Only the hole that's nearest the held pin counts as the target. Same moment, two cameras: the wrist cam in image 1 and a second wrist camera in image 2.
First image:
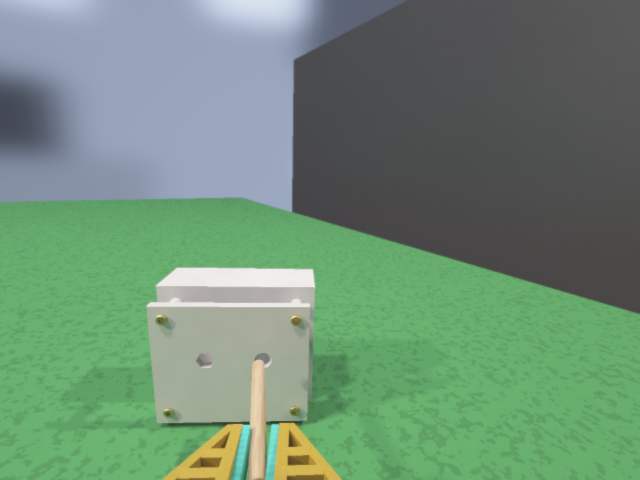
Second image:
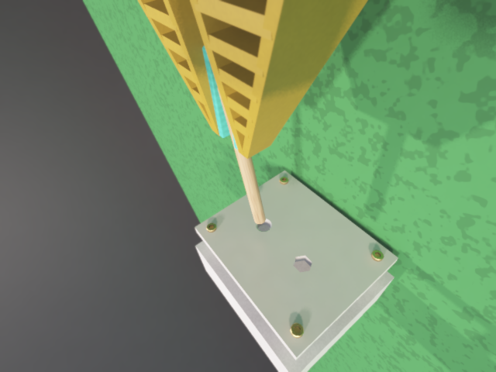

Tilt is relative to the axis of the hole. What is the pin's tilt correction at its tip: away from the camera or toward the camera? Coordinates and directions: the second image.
The tip needs 3° away from the camera.

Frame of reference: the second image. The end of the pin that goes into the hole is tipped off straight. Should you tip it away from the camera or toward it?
away

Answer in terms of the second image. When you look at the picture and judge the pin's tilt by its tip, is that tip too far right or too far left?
The tip is too far right.

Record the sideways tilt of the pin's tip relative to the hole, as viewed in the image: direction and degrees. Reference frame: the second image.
Right, 6°

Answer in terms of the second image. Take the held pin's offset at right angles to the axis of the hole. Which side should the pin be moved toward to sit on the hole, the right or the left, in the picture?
right

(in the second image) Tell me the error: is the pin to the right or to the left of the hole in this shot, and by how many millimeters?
To the left, 1.3 millimeters

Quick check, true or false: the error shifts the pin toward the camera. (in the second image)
True

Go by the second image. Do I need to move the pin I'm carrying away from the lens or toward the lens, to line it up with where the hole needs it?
I need to move it away from the lens.
